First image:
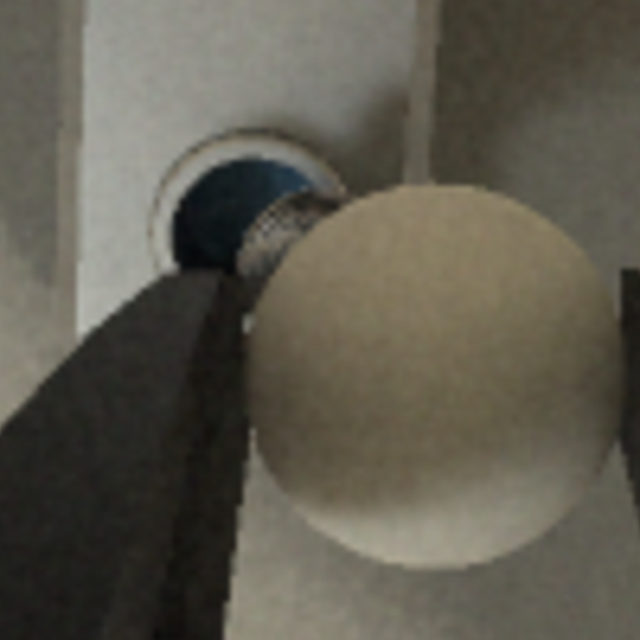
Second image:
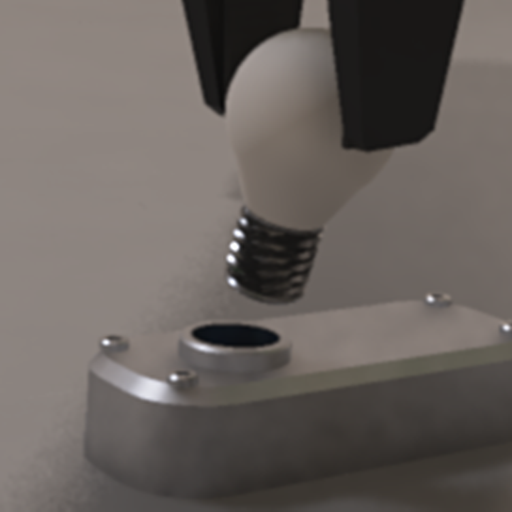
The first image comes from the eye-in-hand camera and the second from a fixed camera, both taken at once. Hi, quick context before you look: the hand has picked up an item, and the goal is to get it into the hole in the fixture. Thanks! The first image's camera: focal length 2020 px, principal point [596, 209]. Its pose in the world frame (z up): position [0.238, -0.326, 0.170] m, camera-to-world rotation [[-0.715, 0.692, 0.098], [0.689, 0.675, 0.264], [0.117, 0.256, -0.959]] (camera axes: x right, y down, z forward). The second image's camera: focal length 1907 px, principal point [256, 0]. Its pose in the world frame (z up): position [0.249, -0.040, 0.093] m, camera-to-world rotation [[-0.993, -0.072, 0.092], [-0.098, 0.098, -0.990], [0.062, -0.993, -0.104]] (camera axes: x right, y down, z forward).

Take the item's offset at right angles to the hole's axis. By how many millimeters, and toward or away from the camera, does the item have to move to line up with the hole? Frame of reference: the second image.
3.4 mm away from the camera.
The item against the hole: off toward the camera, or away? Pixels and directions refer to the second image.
toward the camera
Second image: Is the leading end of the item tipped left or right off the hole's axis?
left
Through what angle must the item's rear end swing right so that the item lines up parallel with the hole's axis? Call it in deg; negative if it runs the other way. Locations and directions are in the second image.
-11
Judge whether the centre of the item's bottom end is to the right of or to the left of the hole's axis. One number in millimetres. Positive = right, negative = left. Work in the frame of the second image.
3.5
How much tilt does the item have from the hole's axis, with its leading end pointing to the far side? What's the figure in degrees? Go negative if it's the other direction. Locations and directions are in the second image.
13
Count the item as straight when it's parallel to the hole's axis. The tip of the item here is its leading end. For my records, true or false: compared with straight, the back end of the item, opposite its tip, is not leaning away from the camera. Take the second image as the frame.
True
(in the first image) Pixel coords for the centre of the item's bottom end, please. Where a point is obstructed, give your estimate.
[314, 262]
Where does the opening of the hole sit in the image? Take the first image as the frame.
[253, 238]
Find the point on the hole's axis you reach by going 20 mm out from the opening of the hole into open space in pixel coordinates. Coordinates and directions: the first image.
[240, 318]
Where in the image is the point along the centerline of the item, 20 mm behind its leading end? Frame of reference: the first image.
[403, 344]
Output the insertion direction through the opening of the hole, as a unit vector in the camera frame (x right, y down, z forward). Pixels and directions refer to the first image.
[-0.12, -0.26, 0.96]
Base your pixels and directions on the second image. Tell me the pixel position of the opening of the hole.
[235, 335]
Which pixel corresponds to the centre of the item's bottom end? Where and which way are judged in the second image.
[263, 283]
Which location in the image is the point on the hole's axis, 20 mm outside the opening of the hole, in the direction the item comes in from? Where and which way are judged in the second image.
[244, 196]
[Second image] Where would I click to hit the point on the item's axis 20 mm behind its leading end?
[300, 156]
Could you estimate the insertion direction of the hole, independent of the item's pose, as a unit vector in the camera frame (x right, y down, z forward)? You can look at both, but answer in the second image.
[-0.06, 0.99, 0.10]
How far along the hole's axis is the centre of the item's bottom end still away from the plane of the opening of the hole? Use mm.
8.6 mm
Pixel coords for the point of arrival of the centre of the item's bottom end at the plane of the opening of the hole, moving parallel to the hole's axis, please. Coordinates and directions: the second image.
[259, 343]
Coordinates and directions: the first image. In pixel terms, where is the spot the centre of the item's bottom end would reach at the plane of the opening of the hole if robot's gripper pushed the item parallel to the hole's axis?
[316, 231]
